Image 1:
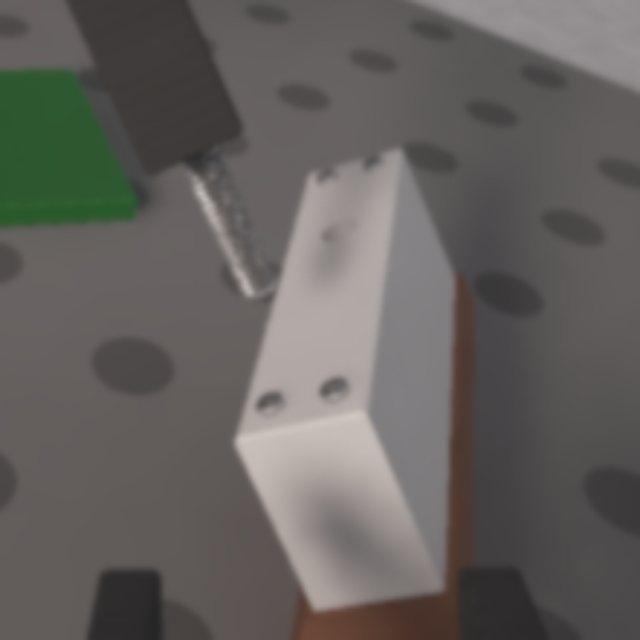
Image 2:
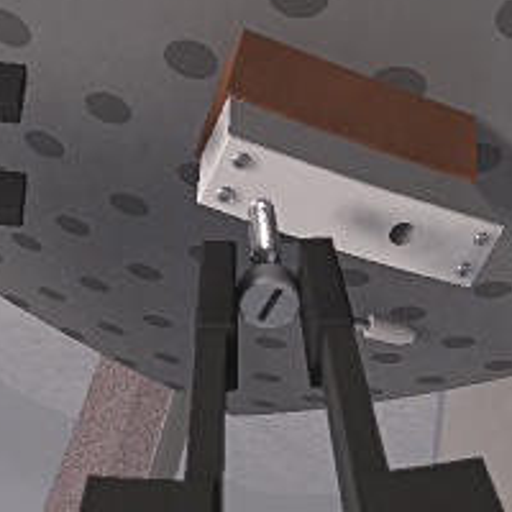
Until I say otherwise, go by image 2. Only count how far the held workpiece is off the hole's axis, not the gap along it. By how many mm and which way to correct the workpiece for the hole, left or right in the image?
30.4 mm right
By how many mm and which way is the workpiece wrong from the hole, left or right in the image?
30.4 mm left
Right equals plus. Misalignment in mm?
-30.4 mm
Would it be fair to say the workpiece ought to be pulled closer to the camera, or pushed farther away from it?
pushed
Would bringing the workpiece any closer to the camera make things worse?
Yes
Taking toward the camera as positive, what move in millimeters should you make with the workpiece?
-27.3 mm
